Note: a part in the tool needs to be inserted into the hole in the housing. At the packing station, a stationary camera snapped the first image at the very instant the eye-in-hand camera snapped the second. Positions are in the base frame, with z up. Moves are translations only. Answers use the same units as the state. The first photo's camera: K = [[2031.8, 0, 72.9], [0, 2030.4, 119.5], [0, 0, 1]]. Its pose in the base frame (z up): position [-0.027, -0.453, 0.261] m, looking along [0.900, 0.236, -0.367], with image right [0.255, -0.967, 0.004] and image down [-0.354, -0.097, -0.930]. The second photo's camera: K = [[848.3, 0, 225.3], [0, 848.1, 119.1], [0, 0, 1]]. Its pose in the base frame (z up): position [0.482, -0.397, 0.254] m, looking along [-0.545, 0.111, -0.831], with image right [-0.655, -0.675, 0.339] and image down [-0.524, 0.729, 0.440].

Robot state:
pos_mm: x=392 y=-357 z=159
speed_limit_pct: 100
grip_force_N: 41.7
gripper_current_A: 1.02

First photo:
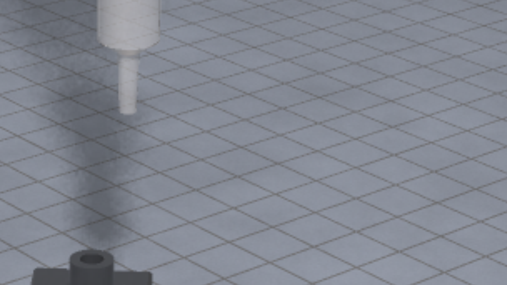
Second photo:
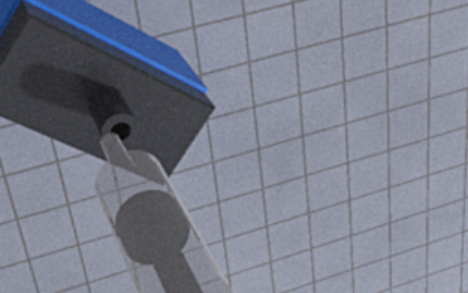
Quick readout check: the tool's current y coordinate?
-357 mm

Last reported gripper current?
1.02 A

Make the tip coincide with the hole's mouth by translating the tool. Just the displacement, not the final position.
x=-17 y=4 z=-30

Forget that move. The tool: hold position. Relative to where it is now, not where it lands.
x=0 y=0 z=0
